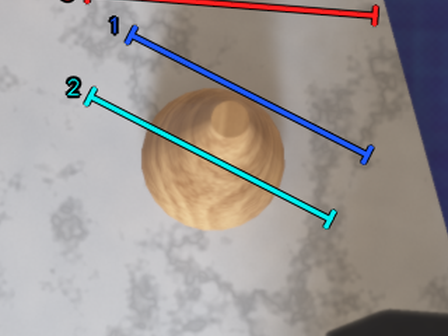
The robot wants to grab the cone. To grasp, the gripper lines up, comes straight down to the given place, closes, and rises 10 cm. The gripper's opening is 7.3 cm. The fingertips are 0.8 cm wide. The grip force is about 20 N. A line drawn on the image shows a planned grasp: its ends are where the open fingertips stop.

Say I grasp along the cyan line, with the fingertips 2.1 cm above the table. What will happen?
It's held firmly, and lifts cleanly.
